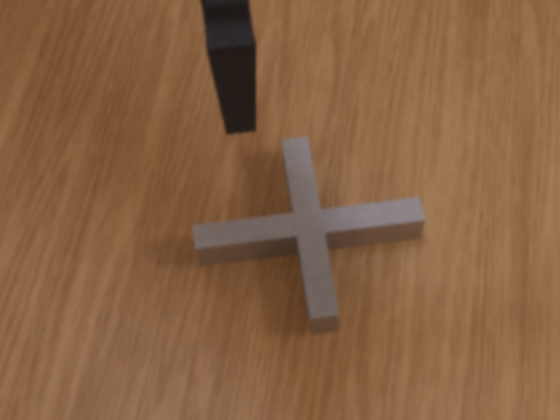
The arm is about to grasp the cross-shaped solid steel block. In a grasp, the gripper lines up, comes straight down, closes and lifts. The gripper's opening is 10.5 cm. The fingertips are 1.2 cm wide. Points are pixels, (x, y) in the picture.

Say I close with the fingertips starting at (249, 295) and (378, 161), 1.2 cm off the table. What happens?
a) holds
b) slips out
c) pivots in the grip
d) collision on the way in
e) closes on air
a
